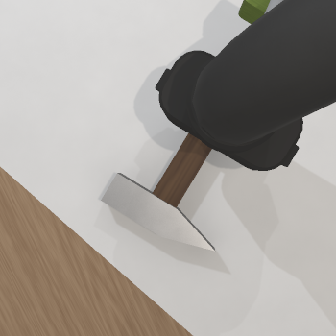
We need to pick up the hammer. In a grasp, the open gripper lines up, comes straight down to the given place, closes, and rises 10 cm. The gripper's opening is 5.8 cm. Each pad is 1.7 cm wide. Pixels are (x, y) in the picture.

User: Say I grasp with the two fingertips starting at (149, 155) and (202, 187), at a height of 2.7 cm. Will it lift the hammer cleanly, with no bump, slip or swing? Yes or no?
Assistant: No
